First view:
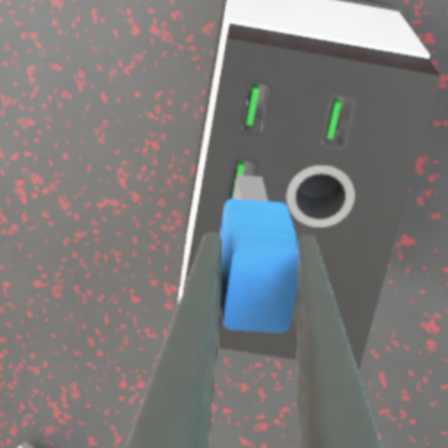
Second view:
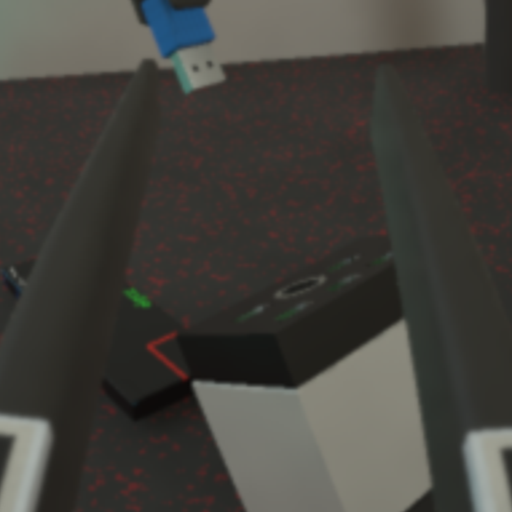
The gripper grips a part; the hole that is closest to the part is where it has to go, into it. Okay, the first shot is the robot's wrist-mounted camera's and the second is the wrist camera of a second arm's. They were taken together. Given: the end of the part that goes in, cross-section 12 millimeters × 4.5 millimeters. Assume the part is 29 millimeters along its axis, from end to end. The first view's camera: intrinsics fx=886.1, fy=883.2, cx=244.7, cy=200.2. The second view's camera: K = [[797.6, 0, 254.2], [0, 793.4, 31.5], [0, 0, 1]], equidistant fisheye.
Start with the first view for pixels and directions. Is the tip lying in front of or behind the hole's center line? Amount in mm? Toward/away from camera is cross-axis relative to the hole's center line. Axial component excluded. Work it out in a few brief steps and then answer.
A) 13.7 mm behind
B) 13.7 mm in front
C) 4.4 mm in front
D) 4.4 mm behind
The first view: tip at (245, 206), hole at (256, 108)
The second view: tip at (206, 87), hole at (294, 310)
Let g be the gap along the axis, d the offset away from the first view's camera, and s the offset to the right in the first view
s ≈ -2.6 mm
In the first view it looks 17.2 mm out along the axis: 0.31 g + 0.95 d + 0.02 s = 17.2
In the second view it looks 66.0 mm out along the axis: 0.97 g + 0.16 d + 0.15 s = 66.0
Solving: g = 69.2 mm, d = -4.4 mm
So: C
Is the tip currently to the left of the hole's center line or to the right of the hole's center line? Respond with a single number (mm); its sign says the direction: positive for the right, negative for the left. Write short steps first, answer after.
Tip at (245, 206), hole at (256, 108)
Gap along the axis ≈ 69.0 mm
Pushed straight in, it lands at (245, 90)
Its miss has a component of 10.3 px to the left
Scale that way ≈ 4.03 px/mm
Offset = 10.3 / 4.03 = 2.6 mm
So: -2.6
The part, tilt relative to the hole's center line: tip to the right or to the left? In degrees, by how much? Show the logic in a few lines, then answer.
Tip at (245, 206)
20 mm back along its center line: (255, 261)
If it were straight, that would be at (244, 259)
The difference has a component of 11.1 px to the right
At about 6.43 px/mm, that's 11.1 / 6.43 = 1.7 mm
Its back end leans asin(1.7 / 20) = 5° that way, so its tip points to the left
So: left, 5 deg
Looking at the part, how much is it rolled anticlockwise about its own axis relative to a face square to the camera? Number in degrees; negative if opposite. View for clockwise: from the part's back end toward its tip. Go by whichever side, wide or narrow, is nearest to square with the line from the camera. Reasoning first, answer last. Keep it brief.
Across its tip, its midline runs from (232, 205) to (257, 207)
Square to the camera, that would run from (232, 208) to (257, 204)
So it's rolled about 18° clockwise
So: -18
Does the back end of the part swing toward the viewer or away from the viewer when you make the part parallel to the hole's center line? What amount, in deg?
toward, 1 deg
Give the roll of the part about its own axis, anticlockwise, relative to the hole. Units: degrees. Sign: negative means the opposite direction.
2
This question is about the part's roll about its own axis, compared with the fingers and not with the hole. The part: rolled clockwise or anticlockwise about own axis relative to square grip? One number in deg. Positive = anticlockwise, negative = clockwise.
-7
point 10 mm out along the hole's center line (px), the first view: (256, 121)
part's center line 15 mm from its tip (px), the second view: (185, 39)
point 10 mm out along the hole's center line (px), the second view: (282, 279)
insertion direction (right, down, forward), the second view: [0.34, 0.93, -0.12]
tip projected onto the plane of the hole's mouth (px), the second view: (291, 316)
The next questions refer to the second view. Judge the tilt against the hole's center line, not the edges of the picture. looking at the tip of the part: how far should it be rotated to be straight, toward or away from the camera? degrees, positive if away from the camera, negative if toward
+4°
